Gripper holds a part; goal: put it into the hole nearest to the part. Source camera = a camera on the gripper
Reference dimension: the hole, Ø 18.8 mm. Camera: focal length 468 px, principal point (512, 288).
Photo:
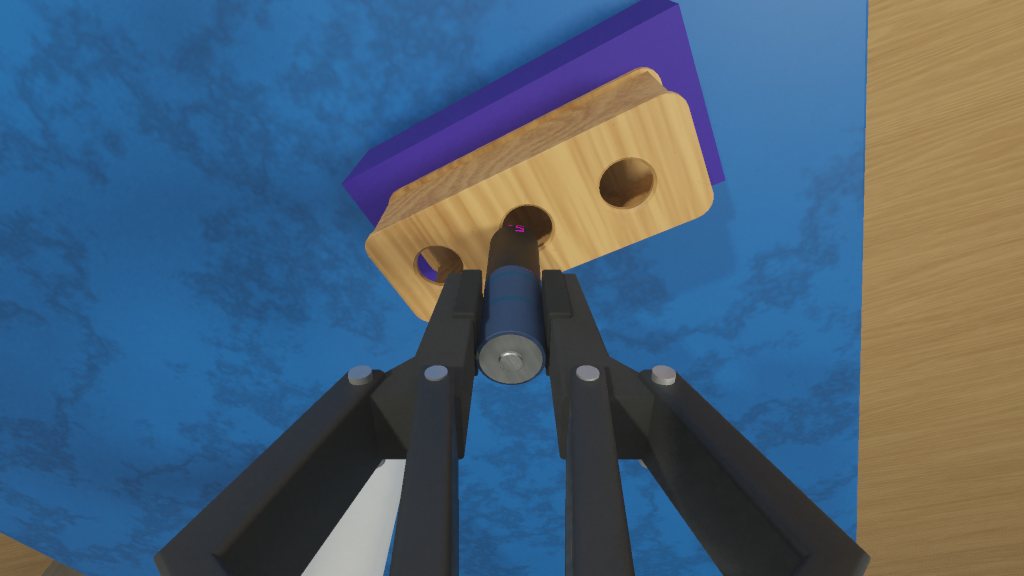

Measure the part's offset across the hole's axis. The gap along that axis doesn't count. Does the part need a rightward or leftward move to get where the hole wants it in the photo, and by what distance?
Rightward, 4.8 mm
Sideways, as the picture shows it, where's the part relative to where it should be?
Too far left
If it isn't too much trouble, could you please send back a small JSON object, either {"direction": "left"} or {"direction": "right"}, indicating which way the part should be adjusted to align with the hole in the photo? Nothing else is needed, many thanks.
{"direction": "right"}
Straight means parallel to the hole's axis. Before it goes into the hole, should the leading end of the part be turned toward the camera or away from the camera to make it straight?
toward
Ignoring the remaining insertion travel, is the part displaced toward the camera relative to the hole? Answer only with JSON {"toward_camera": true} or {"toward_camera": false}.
{"toward_camera": false}
